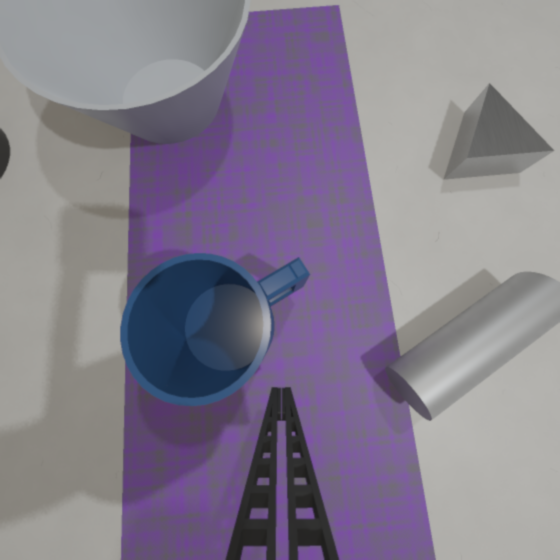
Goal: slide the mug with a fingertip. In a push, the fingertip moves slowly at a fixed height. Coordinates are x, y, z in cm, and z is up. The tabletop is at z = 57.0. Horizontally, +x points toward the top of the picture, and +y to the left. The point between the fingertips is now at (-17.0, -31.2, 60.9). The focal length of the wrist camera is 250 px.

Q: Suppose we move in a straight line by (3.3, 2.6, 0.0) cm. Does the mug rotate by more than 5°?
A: No.

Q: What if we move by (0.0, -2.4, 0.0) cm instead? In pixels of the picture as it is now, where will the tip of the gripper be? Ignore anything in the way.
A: (320, 391)
